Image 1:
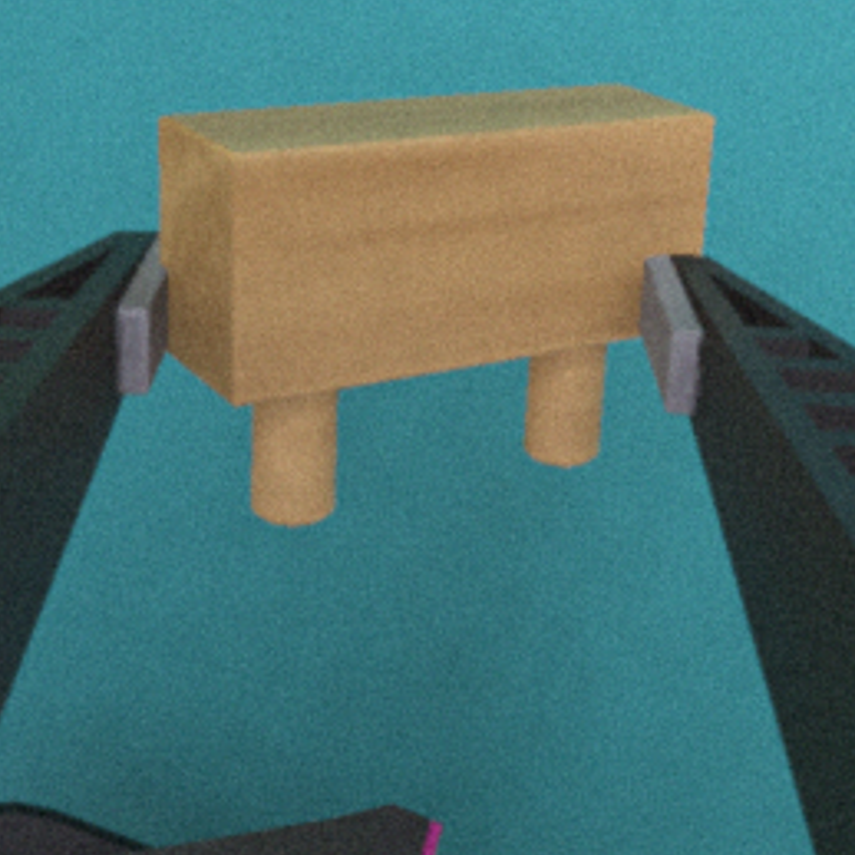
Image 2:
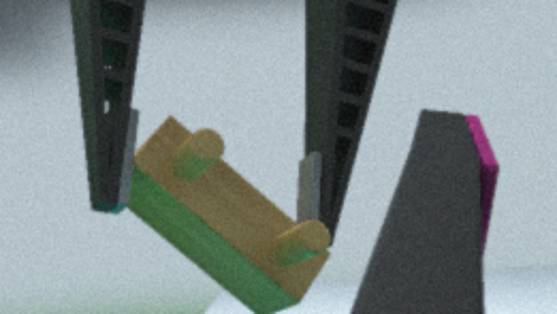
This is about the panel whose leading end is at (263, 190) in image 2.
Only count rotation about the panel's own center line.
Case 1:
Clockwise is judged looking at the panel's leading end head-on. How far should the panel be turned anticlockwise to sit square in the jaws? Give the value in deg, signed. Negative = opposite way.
+31

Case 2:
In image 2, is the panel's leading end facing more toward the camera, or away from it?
toward
